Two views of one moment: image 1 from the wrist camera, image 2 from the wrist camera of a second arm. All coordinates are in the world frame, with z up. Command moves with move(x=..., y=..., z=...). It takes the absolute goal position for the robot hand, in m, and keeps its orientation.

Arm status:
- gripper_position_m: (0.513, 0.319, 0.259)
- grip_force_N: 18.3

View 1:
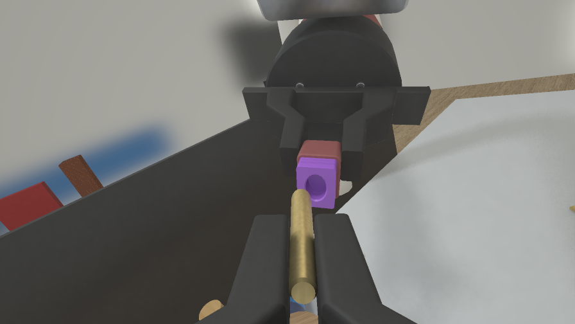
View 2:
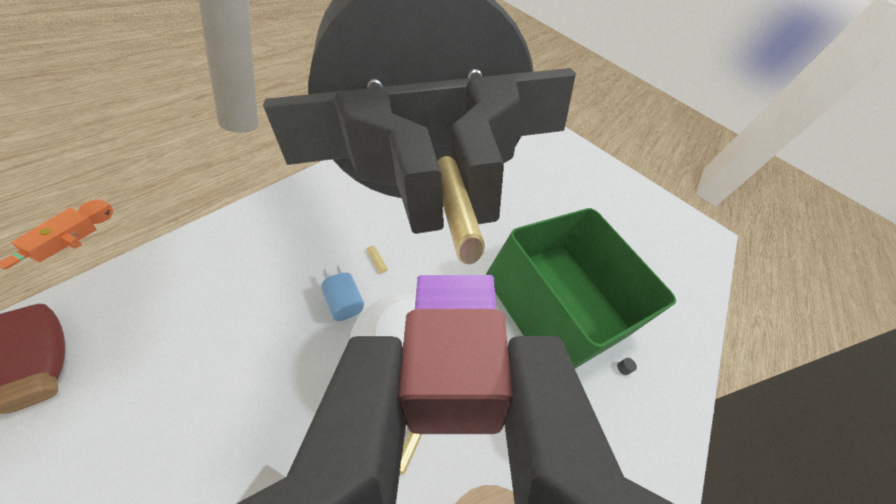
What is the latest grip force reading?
18.3 N
